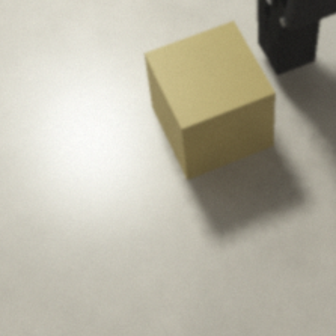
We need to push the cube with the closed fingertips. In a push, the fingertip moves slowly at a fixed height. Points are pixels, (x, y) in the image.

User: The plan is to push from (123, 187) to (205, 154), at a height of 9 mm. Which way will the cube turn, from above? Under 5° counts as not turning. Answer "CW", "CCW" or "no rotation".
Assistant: CCW
